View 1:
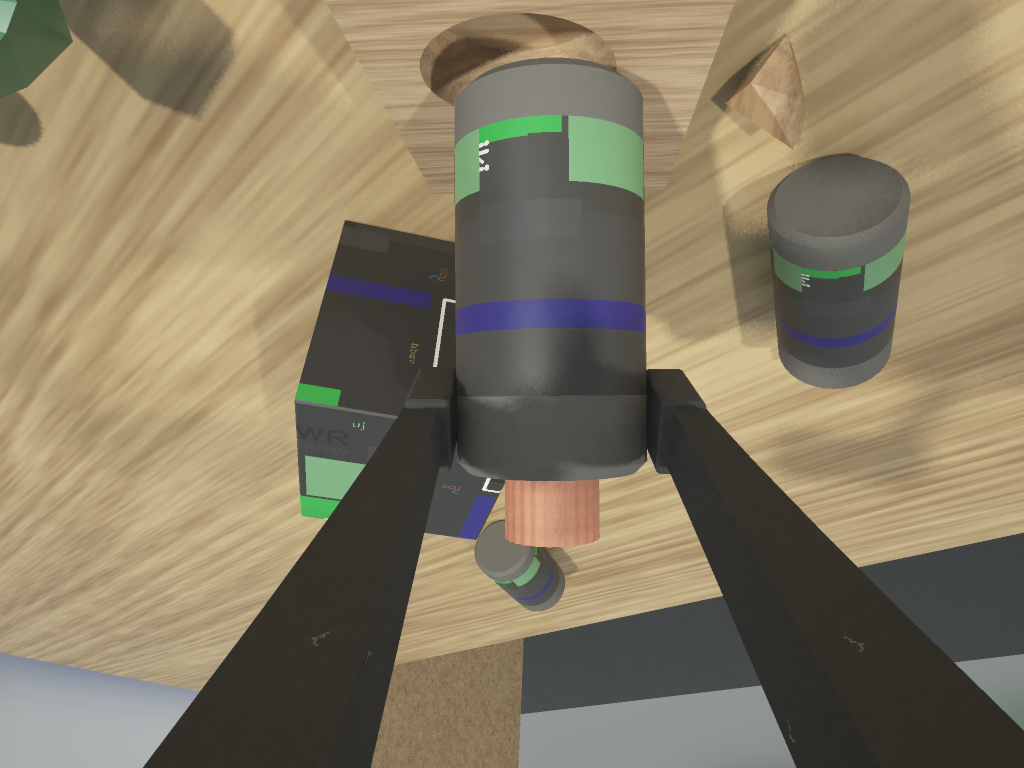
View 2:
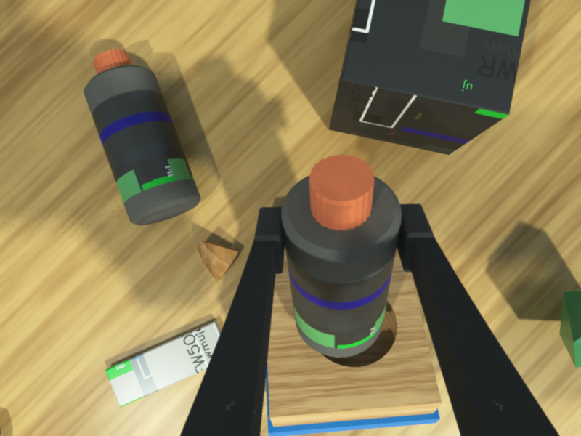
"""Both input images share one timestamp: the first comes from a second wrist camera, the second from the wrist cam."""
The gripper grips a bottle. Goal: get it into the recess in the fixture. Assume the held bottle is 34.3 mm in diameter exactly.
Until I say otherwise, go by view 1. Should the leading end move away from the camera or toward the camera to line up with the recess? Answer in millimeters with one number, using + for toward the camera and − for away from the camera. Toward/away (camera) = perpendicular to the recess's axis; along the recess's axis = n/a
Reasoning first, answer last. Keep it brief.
View 1: leading end at x=547, y=98, recess at x=517, y=73
View 2: leading end at x=338, y=317, recess at x=351, y=322
Let g be the gap along the axis, d the offset away from view 1's camera, and s the offset to the right in view 1
s ≈ 5.5 mm
In view 1 it looks 4.1 mm out along the axis: 0.87 g + 0.49 d - 0.01 s = 4.1
In view 2 it looks 1.1 mm out along the axis: 0.39 g + 0.9 d - 0.19 s = 1.1
Solving: g = 4.5 mm, d = 0.4 mm
So: 0.4
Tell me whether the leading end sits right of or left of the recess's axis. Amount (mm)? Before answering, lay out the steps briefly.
Leading end at x=547, y=98, recess at x=517, y=73
Gap along the axis ≈ 4.6 mm
Pushed straight in, it lands at x=548, y=74
Its miss has a component of 30.0 px right
Scale that way ≈ 5.44 px/mm
Offset = 30.0 / 5.44 = 5.5 mm
So: 5.5 mm right
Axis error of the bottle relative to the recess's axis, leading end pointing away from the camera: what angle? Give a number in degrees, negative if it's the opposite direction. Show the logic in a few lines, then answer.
If it were straight, the bottle would be seen about 63° from end-on
It's seen about 66° from end-on
Its back end leans 66 - 63 = 3° away from the camera, so its leading end points toward the camera
So: -3
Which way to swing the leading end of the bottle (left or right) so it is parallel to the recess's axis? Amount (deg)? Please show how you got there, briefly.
Leading end at x=547, y=98
50 mm back along its center line: x=550, y=370
If it were straight, that would be at x=546, y=369
The difference has a component of 4.2 px right
At about 5.56 px/mm, that's 4.2 / 5.56 = 0.8 mm
Its back end leans asin(0.8 / 50) = 1° that way, so its leading end points left
So: 1 degree right
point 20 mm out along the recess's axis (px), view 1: x=517, y=179
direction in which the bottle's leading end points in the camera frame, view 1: [-0.01, -1.00, 0.02]
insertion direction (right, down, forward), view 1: [0.01, -1.00, 0.08]
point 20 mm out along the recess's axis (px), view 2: x=354, y=301
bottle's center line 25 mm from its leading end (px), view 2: x=339, y=285
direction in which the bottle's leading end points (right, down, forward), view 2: [0.07, 0.62, 0.78]
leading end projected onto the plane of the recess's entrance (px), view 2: x=338, y=322
